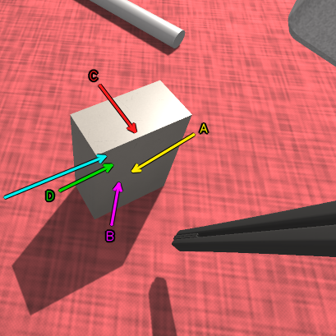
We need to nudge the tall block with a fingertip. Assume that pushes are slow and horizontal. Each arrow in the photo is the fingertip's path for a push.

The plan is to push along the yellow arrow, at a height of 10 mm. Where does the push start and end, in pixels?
From [193, 134] to [132, 171]

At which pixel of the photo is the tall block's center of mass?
[124, 155]

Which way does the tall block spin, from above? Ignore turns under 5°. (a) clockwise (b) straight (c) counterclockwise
b
